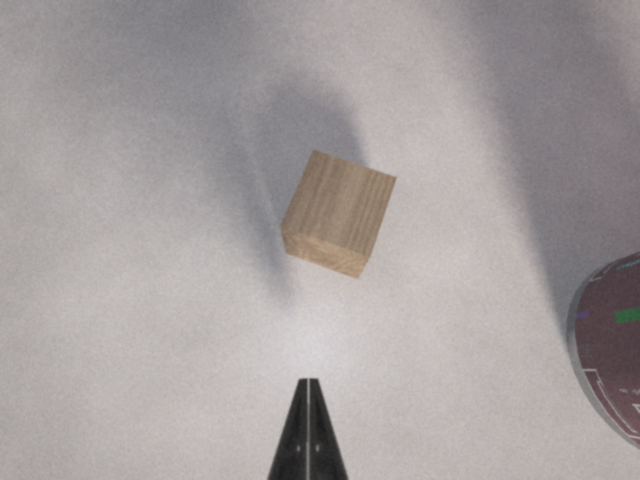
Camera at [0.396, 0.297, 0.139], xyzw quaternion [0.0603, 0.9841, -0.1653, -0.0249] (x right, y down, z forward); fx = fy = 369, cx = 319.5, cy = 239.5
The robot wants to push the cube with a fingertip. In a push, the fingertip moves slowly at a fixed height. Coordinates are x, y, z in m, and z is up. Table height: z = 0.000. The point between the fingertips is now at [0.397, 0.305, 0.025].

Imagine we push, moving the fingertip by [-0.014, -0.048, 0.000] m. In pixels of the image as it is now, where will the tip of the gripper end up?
[333, 235]

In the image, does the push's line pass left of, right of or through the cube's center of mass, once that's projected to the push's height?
Through it

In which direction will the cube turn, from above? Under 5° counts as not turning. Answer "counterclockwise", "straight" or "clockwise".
straight
